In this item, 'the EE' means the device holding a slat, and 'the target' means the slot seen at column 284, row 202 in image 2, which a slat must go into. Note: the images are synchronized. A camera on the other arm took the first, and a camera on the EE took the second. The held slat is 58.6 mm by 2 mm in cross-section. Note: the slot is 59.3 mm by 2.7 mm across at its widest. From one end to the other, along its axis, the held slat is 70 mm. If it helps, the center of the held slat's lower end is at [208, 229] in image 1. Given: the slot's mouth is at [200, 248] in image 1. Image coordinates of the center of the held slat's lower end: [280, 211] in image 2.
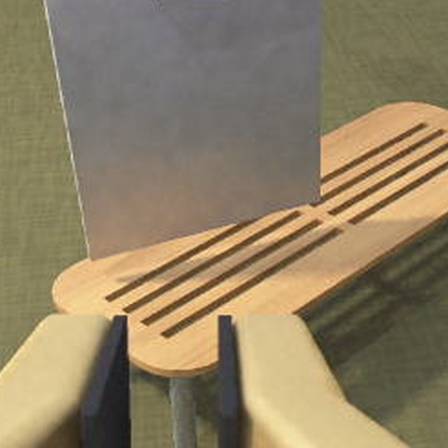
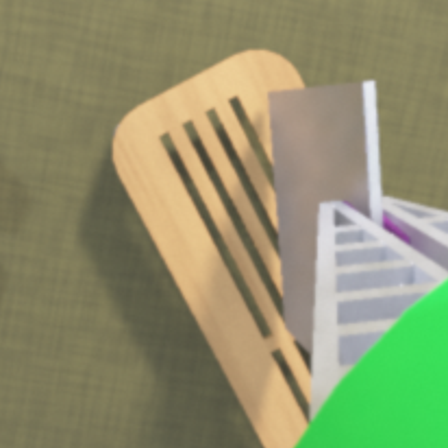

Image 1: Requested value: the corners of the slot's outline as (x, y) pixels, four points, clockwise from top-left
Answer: [102, 298], [278, 201], [286, 204], [110, 302]
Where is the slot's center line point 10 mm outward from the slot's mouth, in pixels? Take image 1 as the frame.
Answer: [198, 212]
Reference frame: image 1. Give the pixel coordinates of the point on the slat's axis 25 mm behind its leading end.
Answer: [199, 131]
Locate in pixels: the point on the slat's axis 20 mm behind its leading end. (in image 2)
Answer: [301, 222]
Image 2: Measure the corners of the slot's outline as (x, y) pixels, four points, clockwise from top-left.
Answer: [227, 99], [237, 94], [339, 300], [330, 305]
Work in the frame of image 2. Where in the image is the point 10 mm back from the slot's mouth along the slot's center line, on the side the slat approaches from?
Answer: [293, 207]
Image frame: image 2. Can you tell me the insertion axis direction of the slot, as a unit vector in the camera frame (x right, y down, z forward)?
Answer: [-0.09, -0.15, 0.98]
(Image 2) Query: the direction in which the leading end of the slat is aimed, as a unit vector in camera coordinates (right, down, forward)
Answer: [-0.13, -0.13, 0.98]
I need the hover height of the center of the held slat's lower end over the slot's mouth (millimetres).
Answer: 6.7
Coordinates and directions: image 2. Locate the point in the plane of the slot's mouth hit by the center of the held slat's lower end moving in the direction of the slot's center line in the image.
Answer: [274, 208]
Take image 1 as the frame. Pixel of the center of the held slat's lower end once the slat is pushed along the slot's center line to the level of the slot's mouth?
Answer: [209, 252]
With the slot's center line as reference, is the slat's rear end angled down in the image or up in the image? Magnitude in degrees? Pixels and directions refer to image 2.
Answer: 1° up
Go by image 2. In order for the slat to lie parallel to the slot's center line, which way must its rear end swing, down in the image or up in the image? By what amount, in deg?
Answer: 1° down
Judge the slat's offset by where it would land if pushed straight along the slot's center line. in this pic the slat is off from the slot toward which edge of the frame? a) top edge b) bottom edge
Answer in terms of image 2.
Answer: b
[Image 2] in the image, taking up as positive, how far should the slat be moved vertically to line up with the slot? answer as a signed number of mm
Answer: +1.4 mm
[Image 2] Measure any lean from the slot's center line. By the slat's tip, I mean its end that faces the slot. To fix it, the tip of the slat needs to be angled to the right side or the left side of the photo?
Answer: It needs to be angled to the right side.
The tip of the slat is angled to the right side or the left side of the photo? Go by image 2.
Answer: It is angled to the left side.
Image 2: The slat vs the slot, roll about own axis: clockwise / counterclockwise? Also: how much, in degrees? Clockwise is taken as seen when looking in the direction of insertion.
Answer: 23° clockwise
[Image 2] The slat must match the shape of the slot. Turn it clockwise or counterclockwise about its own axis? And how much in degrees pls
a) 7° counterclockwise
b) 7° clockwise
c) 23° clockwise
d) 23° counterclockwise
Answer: d
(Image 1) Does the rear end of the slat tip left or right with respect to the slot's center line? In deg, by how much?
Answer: 2° left
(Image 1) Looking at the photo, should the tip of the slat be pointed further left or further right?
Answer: It should be pointed further left.
